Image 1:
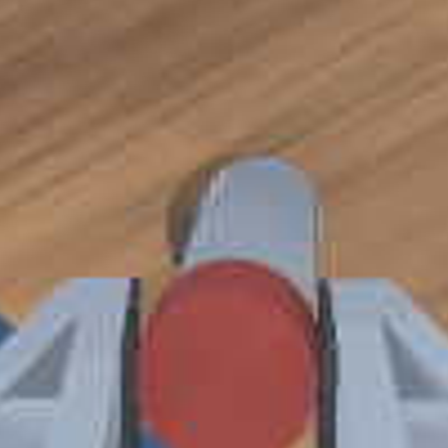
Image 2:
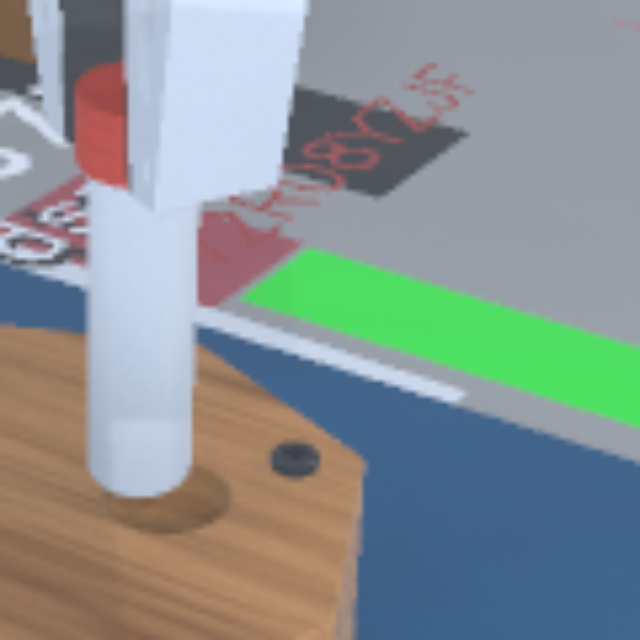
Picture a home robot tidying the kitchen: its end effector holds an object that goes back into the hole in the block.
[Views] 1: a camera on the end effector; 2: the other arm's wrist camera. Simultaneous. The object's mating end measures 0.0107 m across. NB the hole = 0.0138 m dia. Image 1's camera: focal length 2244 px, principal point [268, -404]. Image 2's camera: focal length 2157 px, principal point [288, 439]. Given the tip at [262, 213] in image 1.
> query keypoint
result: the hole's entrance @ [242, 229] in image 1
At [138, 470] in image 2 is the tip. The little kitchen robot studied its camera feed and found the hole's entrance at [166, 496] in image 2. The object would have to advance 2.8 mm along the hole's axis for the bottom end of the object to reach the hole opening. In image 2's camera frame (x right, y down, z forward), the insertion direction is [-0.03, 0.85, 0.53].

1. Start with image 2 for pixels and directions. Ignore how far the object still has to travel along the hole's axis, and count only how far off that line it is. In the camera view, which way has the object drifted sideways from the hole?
To the left

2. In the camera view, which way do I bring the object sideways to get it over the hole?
To the right

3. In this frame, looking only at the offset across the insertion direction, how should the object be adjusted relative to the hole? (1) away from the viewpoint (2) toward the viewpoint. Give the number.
2

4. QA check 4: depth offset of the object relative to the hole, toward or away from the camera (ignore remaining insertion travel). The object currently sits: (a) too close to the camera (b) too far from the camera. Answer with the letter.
b
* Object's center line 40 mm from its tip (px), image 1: [228, 365]
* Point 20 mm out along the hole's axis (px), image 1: [234, 298]
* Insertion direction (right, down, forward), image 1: [0.02, 0.00, 1.00]
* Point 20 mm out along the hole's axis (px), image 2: [167, 328]
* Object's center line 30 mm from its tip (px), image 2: [143, 214]
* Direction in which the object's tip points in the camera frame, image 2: [-0.05, 0.83, 0.56]
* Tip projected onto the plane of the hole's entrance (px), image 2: [138, 492]
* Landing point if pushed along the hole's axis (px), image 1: [262, 204]
